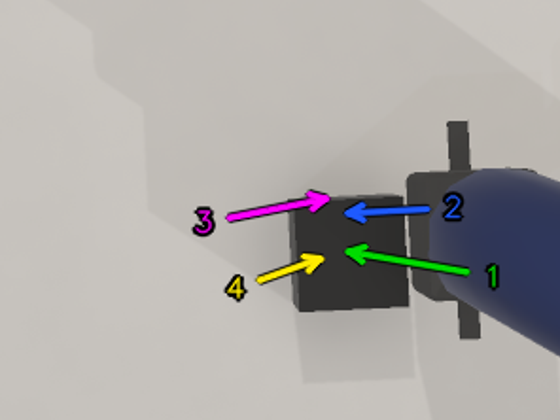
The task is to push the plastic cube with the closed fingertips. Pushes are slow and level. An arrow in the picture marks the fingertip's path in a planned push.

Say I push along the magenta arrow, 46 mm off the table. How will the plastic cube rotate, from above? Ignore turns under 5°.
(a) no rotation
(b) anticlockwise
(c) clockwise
c
